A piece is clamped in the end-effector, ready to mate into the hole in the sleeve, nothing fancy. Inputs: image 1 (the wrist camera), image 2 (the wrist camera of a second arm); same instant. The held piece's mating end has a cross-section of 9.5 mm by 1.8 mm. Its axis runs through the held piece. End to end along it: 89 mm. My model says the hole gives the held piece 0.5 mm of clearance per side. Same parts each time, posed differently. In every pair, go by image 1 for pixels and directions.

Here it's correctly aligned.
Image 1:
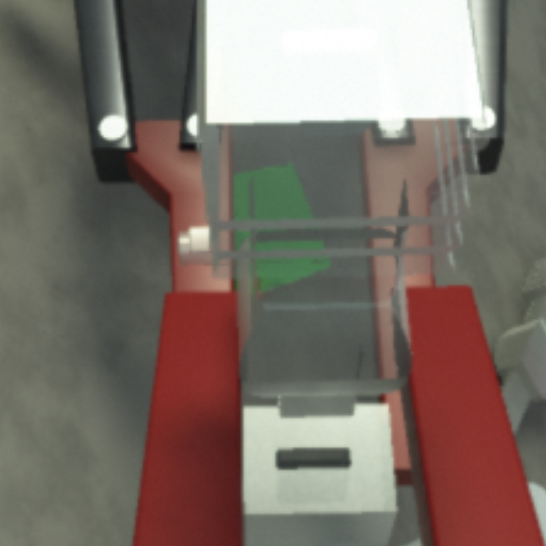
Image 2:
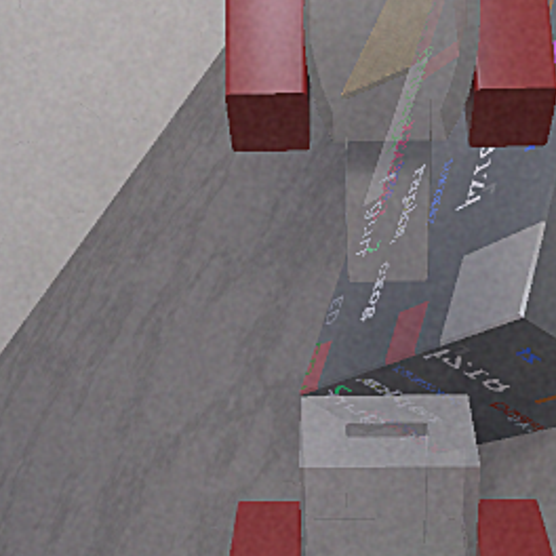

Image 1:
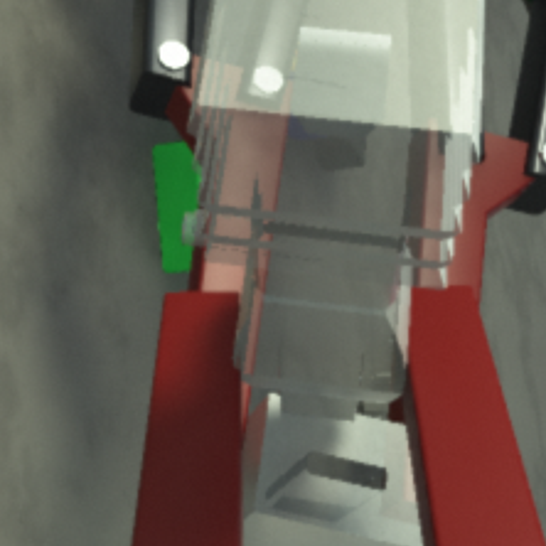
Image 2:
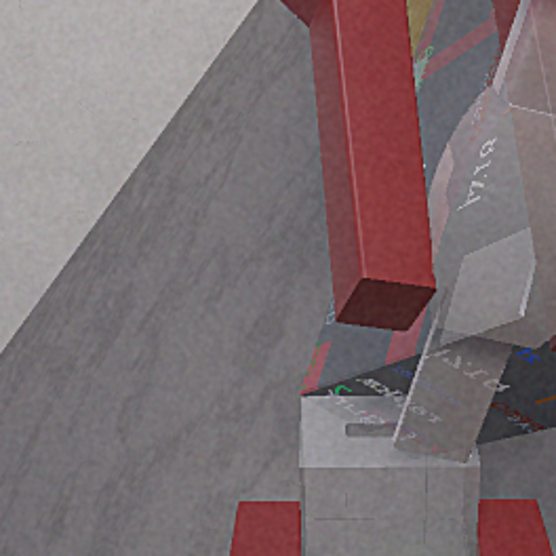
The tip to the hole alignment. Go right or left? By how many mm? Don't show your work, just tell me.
right, 3.9 mm
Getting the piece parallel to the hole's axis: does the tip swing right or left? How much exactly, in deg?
left, 15.8 degrees
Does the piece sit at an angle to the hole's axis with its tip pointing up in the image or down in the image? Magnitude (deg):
down, 1.0 degrees
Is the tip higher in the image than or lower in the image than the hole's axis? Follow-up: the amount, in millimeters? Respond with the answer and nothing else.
higher, 6.8 mm

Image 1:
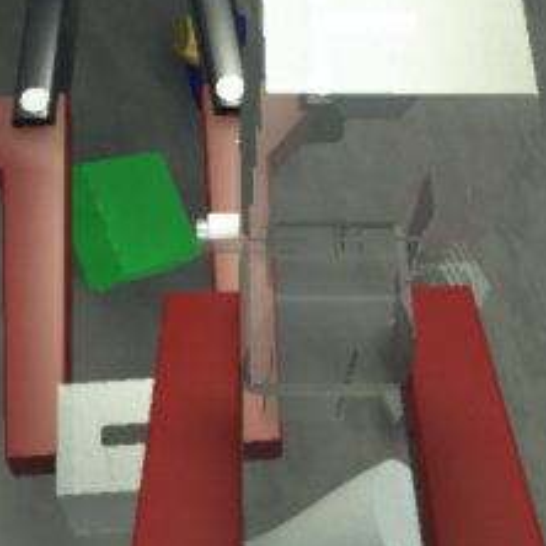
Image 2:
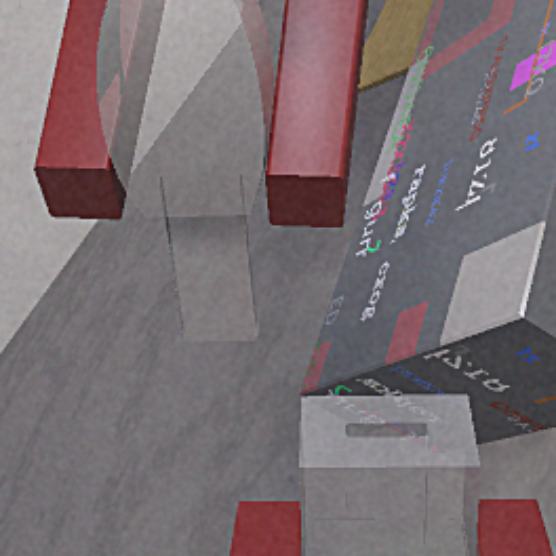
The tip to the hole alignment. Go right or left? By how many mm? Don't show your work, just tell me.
left, 20.8 mm
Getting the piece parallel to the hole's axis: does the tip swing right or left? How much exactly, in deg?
right, 2.4 degrees
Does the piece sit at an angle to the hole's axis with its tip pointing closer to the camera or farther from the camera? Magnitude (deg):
closer, 0.9 degrees
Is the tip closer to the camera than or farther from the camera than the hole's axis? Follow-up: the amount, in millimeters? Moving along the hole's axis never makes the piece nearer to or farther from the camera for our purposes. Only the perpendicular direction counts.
closer, 2.3 mm

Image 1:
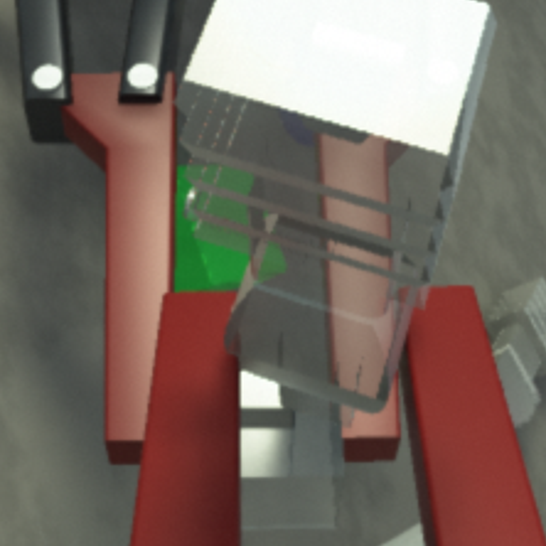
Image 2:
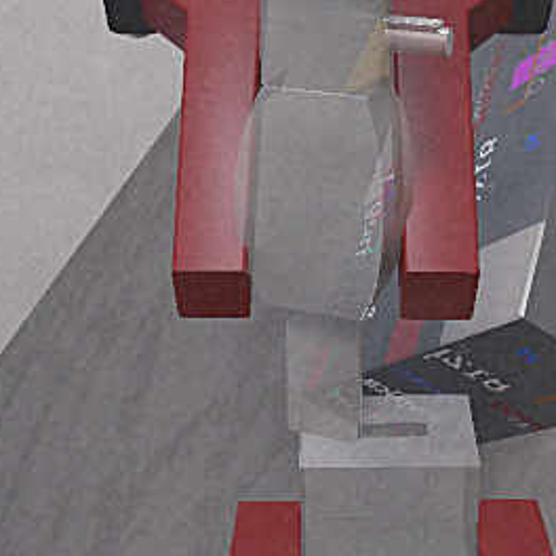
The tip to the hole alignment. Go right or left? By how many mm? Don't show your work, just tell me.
left, 7.9 mm
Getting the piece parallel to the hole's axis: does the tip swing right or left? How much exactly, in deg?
left, 1.1 degrees
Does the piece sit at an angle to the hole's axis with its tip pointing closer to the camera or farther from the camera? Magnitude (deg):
farther, 3.6 degrees
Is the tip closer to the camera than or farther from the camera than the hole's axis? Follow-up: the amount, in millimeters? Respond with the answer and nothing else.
farther, 1.6 mm
